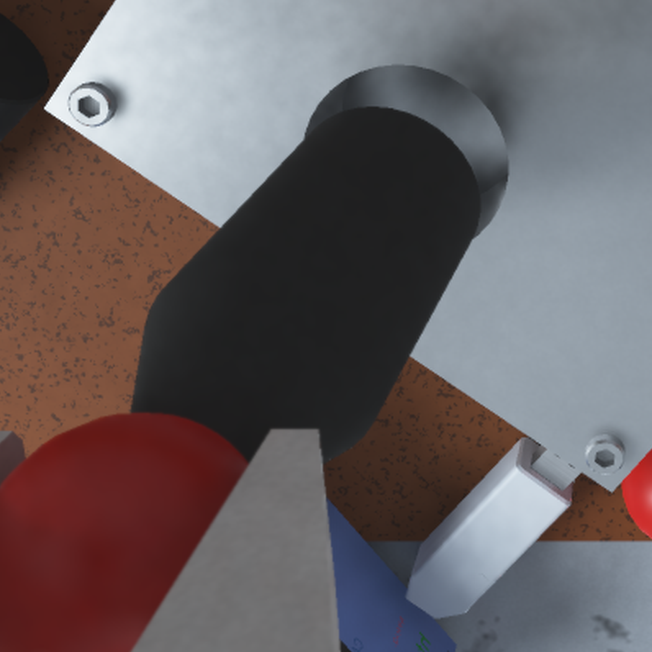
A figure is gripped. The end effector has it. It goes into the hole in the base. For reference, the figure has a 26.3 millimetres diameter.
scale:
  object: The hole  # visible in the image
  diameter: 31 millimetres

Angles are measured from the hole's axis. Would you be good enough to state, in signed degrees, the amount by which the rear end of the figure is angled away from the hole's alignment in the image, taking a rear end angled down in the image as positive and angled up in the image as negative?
+6°
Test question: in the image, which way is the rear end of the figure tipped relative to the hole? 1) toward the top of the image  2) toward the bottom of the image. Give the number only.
2
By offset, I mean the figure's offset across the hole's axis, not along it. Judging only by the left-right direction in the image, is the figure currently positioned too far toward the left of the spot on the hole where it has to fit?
No
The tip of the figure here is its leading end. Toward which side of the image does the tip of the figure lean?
Right
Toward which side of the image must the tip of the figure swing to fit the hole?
Left
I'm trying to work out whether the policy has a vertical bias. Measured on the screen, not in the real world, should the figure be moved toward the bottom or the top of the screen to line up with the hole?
Bottom
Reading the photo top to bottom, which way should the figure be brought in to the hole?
Toward the bottom
